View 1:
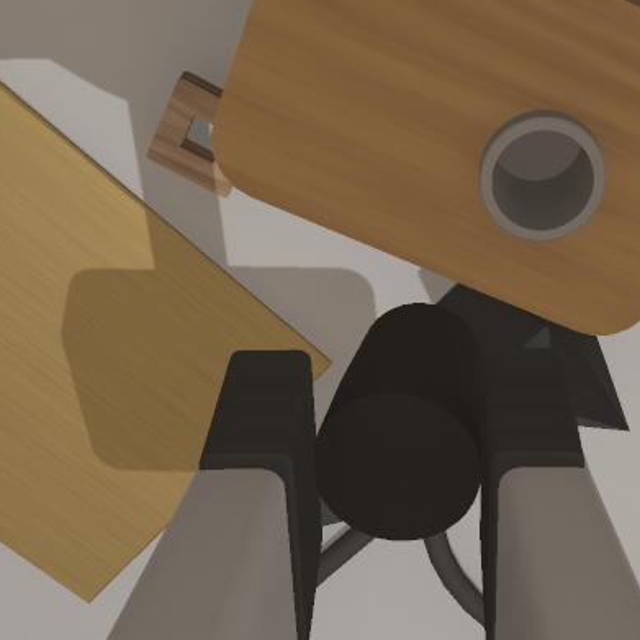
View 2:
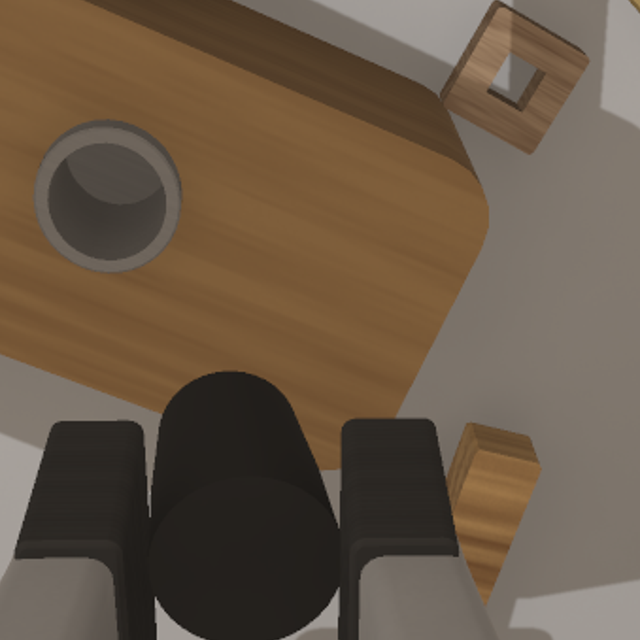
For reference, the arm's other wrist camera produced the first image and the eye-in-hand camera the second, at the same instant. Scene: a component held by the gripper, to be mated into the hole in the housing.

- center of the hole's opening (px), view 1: (542,181)
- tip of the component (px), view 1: (421,359)
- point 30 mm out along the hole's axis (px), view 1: (550,240)
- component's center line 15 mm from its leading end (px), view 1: (409,412)
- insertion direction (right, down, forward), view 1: [0.04, -0.55, 0.83]
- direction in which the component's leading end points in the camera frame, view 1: [0.11, -0.55, 0.83]
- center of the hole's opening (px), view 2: (107,202)
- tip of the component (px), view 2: (228,435)
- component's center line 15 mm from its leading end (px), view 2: (237,497)
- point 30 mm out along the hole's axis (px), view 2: (92,268)
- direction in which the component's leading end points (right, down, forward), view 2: [-0.08, -0.55, 0.83]
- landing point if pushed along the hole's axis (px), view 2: (230,215)
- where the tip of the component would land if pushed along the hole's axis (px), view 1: (436,169)

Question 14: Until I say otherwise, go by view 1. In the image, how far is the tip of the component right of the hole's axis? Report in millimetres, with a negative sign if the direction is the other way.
-20

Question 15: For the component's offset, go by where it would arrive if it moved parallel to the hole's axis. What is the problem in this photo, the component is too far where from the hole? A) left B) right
A

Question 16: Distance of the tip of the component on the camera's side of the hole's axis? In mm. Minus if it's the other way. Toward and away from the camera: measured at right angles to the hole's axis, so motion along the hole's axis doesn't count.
+3

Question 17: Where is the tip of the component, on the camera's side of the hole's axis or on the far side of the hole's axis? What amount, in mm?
3 mm to the camera's side

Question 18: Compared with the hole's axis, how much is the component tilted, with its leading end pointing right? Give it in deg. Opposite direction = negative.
+3.9

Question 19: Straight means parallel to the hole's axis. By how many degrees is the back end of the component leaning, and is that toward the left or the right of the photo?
3.9°, toward the left.

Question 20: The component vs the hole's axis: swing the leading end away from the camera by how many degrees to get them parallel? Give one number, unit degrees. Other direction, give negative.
-0.3

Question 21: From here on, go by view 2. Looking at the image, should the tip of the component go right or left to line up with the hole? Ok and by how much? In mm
20 mm left

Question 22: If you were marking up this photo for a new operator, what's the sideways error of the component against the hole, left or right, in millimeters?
Right, 20 mm
